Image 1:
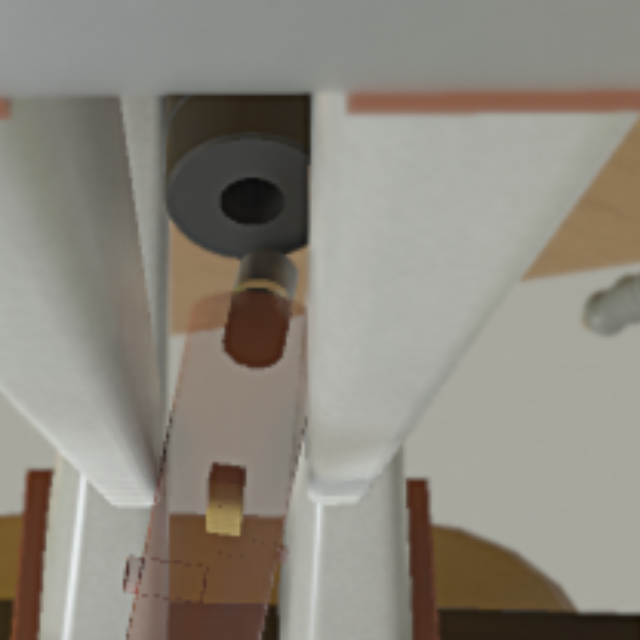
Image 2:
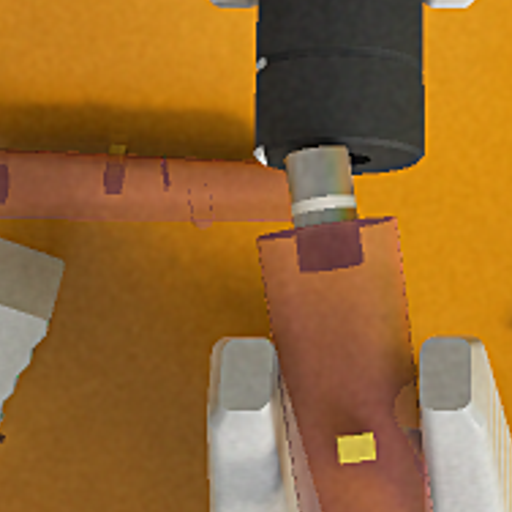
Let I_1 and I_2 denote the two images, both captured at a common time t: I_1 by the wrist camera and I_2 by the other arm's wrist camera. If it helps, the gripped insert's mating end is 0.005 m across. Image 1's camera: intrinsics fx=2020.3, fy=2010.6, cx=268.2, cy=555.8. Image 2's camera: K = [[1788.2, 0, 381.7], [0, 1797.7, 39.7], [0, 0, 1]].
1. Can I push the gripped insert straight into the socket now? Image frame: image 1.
Not yet. Tilt the gripped insert's rear end 8° to the right and 3° further from the camera, pivoting on its leading end. Move the gripped insert 1.3 mm to the left and 6.9 mm nearer to the camera. Then guide it straight in.
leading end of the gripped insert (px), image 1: [268, 270]
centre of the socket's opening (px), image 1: [252, 202]
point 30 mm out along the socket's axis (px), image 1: [251, 496]
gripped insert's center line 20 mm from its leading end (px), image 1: [232, 447]
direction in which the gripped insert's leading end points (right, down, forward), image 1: [0.14, -0.76, 0.63]
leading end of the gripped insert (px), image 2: [316, 152]
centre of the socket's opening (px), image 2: [339, 159]
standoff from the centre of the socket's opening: 0.8 mm
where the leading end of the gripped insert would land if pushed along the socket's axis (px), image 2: [316, 142]
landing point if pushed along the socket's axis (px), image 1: [268, 263]
